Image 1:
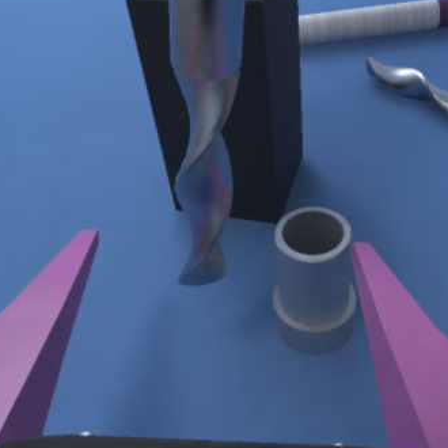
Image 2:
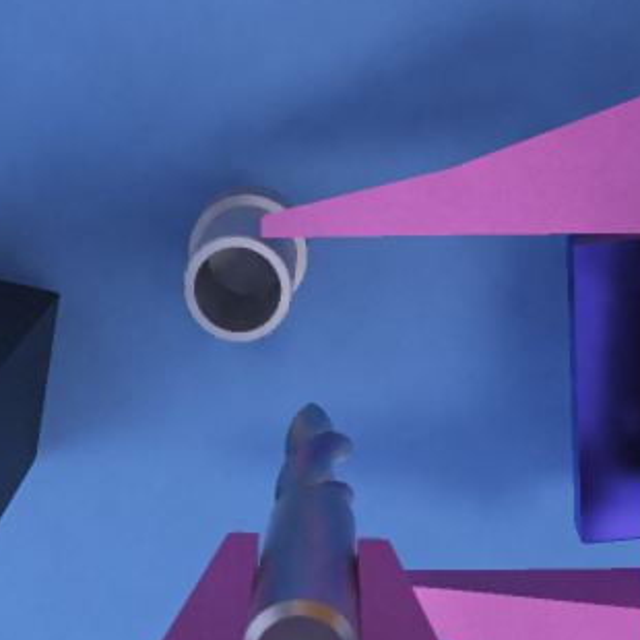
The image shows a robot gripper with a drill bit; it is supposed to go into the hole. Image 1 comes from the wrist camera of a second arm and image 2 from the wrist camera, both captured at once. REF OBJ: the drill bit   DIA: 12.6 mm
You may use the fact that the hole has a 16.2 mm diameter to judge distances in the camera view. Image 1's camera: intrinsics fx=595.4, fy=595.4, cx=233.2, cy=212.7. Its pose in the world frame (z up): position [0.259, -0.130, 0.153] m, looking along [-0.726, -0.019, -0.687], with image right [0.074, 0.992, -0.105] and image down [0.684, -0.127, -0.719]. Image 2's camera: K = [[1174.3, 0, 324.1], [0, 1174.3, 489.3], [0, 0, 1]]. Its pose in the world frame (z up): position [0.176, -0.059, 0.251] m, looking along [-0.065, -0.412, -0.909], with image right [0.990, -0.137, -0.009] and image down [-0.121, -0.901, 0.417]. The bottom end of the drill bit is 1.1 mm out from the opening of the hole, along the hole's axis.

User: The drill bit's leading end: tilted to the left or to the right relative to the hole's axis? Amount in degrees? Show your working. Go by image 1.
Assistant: Leading end at [202, 276]
50 mm back along its center line: [205, 106]
If it were straight, that would be at [164, 107]
The difference has a component of 40.0 px to the right
At about 5.22 px/mm, that's 40.0 / 5.22 = 7.7 mm
Its tail end leans asin(7.7 / 50) = 9° that way, so its leading end points to the left
Final answer: 9° left
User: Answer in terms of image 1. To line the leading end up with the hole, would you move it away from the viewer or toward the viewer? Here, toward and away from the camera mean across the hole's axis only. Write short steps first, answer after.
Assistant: Image 1: leading end at [202, 276], hole at [312, 232]
Image 2: leading end at [320, 433], hole at [237, 290]
Let g be the gap along the axis, d the offset away from image 1's camera, and s the offset to the right in image 1
s ≈ -29.4 mm
In image 1 it looks -10.5 mm out along the axis: 0.7 g + 0.71 d + 0.1 s = -10.5
In image 2 it looks 22.8 mm across the axis (right is positive): -0.91 d - 0.41 s = 22.8
Solving: g = 1.2 mm, d = -11.8 mm
Final answer: Away
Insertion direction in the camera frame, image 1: [0.11, 0.72, 0.69]
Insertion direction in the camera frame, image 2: [0.01, -0.42, 0.91]
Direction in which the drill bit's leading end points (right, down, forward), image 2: [0.02, -0.27, 0.96]
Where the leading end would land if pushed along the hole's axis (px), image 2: [320, 430]
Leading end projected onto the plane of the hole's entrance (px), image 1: [202, 279]
